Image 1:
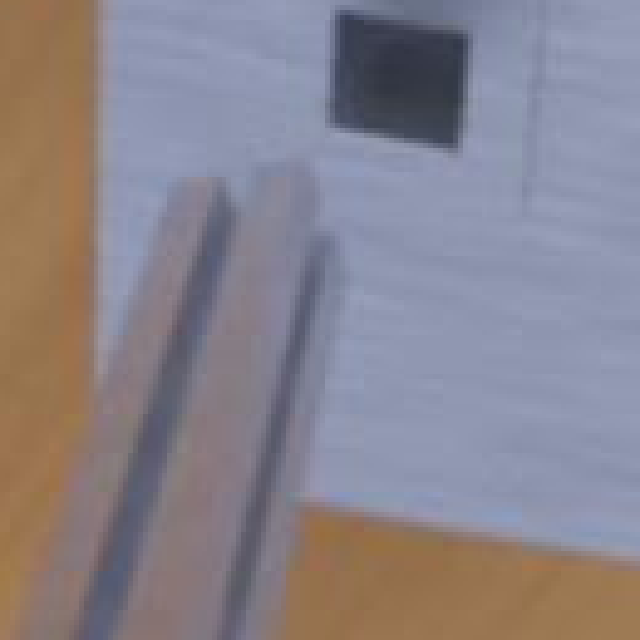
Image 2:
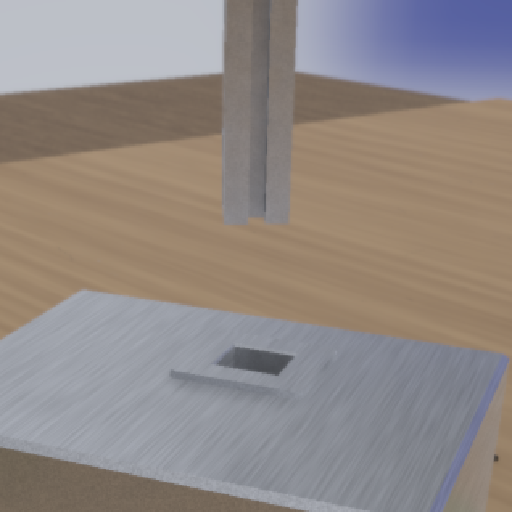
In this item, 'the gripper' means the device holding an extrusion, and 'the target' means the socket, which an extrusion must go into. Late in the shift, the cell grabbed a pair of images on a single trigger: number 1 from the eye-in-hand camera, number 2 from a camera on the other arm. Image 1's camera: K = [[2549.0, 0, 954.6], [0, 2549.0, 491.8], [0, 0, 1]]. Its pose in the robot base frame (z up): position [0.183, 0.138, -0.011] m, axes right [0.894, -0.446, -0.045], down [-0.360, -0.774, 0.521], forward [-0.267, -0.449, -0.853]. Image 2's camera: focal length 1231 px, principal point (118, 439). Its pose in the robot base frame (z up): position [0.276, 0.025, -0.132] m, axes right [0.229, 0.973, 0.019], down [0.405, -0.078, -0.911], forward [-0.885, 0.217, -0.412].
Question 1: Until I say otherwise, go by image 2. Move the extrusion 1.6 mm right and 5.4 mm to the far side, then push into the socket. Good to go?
No. That move goes the wrong way. Tilt the extrusion's back end 2° right and 8° to the far side, pivoting on its tip. Roll it 22° clockwise, as seen from its back end. Shift the extrusion 1.6 mm right and 5.4 mm to the near side. Then slide it straight in.
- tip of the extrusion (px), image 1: (261, 229)
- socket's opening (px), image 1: (398, 84)
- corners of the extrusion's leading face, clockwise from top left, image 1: (172, 184), (305, 154), (349, 272), (219, 301)
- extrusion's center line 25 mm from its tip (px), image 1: (213, 400)
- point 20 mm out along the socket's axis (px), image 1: (336, 187)
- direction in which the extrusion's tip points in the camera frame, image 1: [-0.10, -0.54, 0.84]
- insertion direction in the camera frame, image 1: [0.04, -0.52, 0.85]
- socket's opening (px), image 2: (255, 358)
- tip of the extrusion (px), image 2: (254, 212)
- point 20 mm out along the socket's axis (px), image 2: (263, 238)
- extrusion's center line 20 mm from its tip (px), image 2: (257, 86)
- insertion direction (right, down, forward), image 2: [-0.02, 0.91, 0.41]
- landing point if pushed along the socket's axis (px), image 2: (245, 346)
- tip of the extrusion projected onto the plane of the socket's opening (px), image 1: (338, 108)

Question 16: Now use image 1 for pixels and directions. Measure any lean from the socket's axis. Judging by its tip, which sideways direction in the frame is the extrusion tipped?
Left

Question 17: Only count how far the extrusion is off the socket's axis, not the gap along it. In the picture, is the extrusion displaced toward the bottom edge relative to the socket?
Yes
